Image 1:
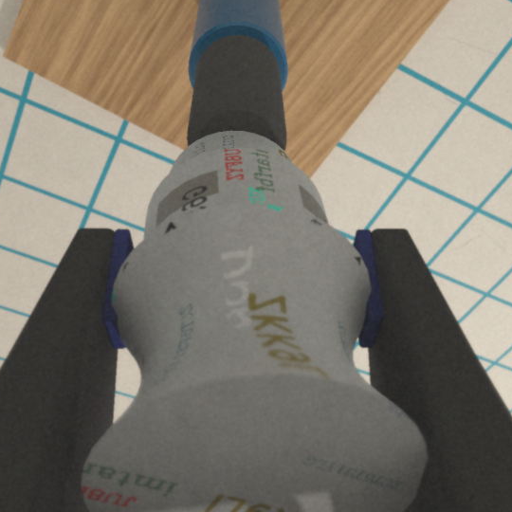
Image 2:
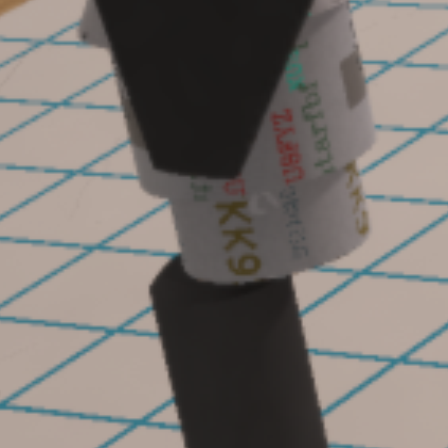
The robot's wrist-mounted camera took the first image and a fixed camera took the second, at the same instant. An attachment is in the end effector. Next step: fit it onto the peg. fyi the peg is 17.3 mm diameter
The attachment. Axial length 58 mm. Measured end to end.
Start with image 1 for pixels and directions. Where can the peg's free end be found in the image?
(236, 145)

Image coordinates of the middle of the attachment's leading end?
(233, 189)

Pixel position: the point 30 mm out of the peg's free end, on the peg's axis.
(235, 257)

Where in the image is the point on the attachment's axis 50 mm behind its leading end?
(252, 423)

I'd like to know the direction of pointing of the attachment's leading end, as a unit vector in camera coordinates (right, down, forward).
[-0.08, -0.62, 0.78]

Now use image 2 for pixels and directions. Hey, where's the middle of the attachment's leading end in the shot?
(278, 249)

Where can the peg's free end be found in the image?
(215, 260)

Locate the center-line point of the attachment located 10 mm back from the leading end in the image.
(261, 171)

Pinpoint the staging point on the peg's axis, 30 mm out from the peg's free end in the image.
(163, 30)

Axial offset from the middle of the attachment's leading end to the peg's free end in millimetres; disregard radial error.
1 mm

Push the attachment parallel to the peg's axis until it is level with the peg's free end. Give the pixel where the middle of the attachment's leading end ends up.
(279, 255)

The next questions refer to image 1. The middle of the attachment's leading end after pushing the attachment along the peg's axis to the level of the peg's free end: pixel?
(233, 186)

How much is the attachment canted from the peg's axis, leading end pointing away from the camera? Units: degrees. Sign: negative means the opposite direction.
1

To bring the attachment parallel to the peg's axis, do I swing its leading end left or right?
right

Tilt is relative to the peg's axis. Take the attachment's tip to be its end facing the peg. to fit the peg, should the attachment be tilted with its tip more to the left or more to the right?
right

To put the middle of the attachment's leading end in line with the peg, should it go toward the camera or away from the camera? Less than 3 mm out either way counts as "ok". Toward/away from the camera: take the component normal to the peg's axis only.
toward

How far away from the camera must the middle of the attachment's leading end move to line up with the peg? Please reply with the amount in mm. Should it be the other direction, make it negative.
-8
